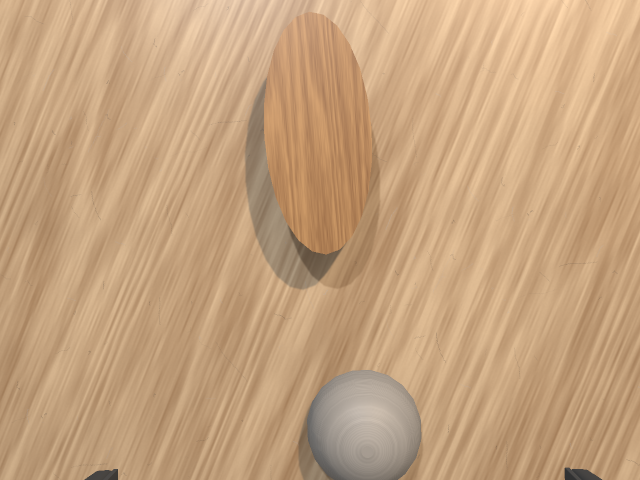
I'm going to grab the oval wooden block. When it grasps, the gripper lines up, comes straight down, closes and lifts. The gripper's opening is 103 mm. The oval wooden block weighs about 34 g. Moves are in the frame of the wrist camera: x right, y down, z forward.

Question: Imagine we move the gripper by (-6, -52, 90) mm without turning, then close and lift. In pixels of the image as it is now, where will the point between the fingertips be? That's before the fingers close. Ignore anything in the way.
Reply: (315, 246)

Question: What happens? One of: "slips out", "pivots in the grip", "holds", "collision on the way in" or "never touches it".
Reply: slips out

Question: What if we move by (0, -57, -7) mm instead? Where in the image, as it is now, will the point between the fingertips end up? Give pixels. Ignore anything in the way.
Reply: (339, 227)

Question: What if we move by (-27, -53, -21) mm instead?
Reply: (199, 249)

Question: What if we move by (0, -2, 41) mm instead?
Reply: (333, 405)
